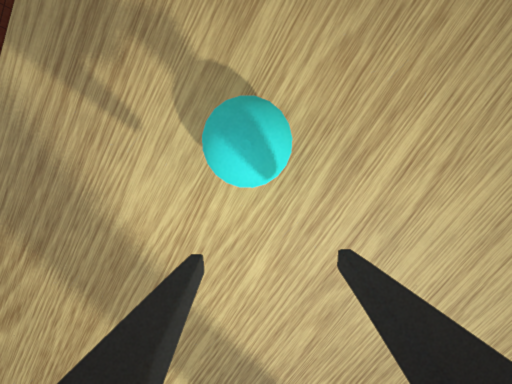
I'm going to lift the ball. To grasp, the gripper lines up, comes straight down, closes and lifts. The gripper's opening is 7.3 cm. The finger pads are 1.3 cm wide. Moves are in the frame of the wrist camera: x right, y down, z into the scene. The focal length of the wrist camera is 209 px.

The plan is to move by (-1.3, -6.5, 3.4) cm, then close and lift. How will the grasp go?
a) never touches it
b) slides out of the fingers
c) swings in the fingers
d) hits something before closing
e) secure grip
b

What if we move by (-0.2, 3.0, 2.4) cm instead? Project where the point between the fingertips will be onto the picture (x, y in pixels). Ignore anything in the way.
(265, 294)

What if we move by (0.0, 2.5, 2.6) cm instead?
(267, 284)

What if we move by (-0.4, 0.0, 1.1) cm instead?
(263, 254)

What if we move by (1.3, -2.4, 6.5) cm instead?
(280, 207)

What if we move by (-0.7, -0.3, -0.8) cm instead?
(257, 258)

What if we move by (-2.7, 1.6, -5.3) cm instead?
(191, 375)

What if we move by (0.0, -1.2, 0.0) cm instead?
(270, 239)

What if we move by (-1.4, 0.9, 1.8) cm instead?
(247, 265)
